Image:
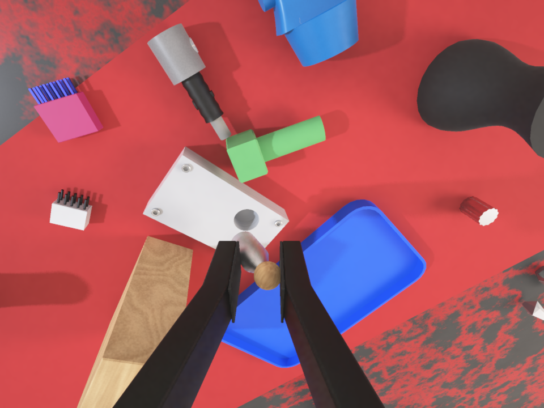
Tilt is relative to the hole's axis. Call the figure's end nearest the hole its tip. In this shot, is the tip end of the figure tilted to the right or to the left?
It's tilted to the left.

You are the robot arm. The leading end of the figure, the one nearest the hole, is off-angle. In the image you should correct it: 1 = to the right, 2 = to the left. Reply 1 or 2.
1

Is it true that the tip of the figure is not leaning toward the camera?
Yes

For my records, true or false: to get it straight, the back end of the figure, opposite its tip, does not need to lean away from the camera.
False

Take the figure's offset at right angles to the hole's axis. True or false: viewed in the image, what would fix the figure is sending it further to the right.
True

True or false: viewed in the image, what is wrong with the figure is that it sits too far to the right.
False
